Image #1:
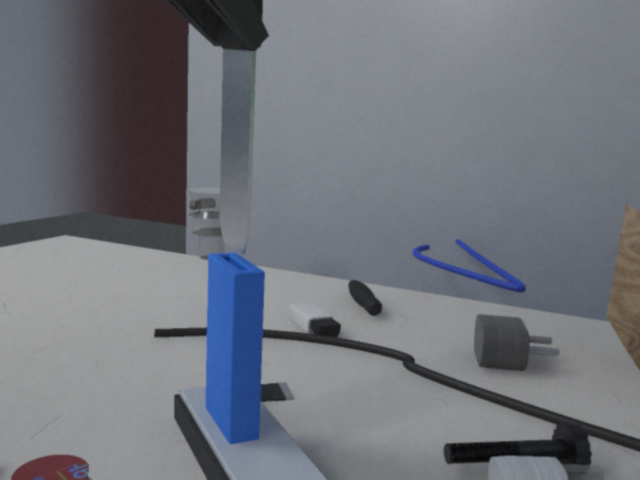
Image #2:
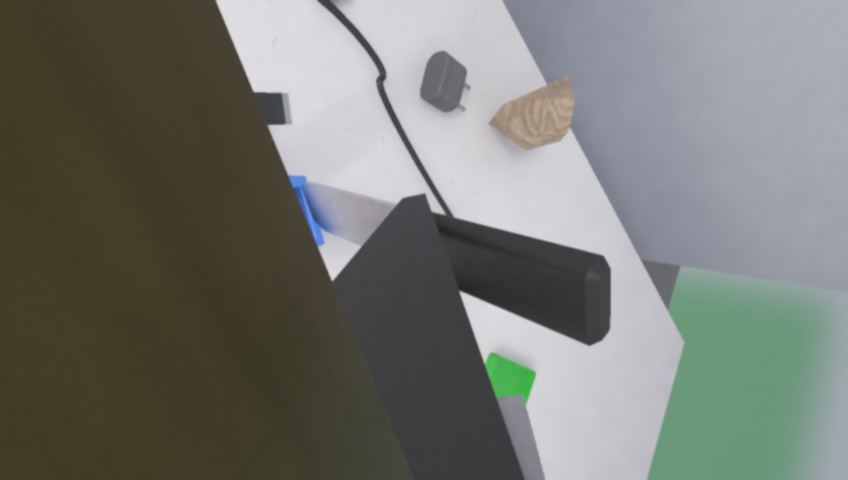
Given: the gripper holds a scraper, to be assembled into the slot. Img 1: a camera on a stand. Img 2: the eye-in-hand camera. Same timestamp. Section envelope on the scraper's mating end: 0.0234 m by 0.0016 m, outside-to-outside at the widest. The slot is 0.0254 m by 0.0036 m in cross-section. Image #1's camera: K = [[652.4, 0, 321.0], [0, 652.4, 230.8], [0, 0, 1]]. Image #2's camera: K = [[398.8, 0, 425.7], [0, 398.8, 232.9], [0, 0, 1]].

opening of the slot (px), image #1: (235, 262)
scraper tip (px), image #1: (233, 248)
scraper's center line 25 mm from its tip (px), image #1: (235, 184)
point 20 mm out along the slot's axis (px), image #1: (236, 209)
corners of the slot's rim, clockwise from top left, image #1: (220, 255), (229, 254), (251, 269), (241, 270)
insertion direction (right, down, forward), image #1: [-0.05, 0.98, 0.17]
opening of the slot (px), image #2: (304, 214)
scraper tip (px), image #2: (308, 203)
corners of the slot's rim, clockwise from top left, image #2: (293, 189), (300, 186), (315, 239), (308, 242)
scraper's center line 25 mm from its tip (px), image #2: (337, 213)
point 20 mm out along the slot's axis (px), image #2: (327, 219)
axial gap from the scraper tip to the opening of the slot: 4.2 mm
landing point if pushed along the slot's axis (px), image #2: (303, 203)
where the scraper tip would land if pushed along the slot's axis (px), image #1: (233, 258)
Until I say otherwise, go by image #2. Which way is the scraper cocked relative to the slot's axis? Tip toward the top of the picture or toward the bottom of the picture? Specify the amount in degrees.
up, 5°
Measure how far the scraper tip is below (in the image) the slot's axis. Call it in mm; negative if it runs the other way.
-5.2
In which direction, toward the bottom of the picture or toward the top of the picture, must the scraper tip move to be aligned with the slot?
down
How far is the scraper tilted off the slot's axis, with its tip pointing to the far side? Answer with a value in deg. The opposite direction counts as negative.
-1
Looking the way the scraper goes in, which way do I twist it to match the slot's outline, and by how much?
Clockwise, 8°
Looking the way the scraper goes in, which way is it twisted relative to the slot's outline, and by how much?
Counterclockwise, 8°
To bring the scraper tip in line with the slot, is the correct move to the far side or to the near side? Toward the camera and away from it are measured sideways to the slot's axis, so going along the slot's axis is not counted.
far side
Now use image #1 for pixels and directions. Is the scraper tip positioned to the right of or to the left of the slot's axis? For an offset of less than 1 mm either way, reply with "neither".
neither
